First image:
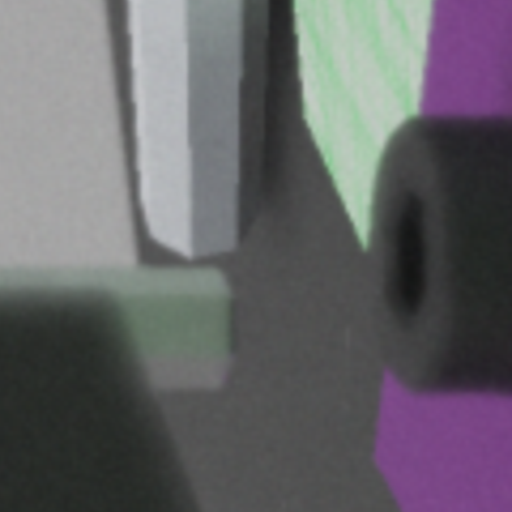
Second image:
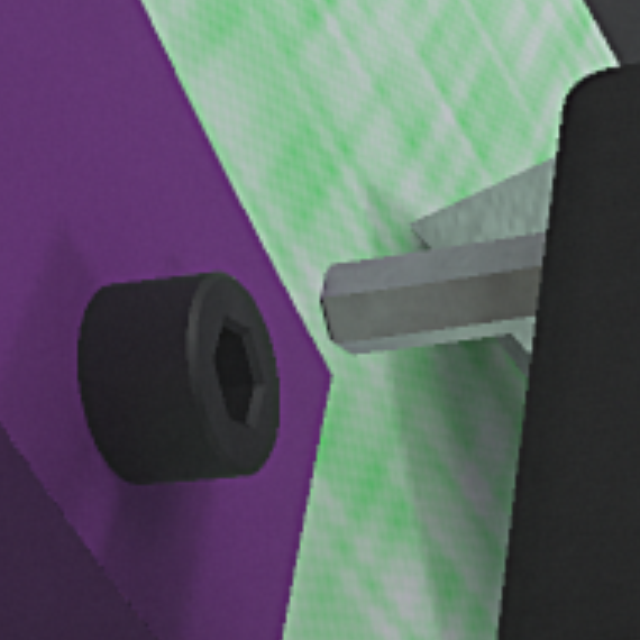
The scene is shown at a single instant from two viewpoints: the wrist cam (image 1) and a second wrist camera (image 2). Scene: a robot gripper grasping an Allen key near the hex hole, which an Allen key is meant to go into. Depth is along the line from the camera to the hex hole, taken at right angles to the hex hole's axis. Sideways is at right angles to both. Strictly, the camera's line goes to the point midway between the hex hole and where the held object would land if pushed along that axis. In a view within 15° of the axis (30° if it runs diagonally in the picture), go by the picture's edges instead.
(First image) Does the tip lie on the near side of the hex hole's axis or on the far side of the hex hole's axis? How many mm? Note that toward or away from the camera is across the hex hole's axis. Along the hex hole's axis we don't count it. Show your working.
The first image: tip at (224, 328), hex hole at (404, 254)
The second image: tip at (335, 310), hex hole at (240, 373)
Let g be the gap along the axis, d the offset away from the first image's camera, and s the offset downward in the first image
s ≈ 3.6 mm
In the first image it looks 8.1 mm out along the axis: 0.96 g + 0.28 d = 8.1
In the second image it looks -3.0 mm across the axis (down is positive): -0.94 d - 0.35 s = -3.0
Solving: g = 7.9 mm, d = 1.9 mm
=> Far side, 1.9 mm

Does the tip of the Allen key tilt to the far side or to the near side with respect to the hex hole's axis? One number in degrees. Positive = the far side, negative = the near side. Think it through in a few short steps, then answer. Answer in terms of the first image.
If it were straight, the Allen key would be seen about 78° from end-on
It's seen about 78° from end-on
Its back end leans 78 - 78 = 0°
=> 0
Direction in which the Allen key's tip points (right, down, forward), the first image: [1.00, 0.01, -0.02]
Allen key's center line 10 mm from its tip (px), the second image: (497, 287)
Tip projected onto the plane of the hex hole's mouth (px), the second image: (215, 325)
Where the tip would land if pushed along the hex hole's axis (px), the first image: (392, 330)
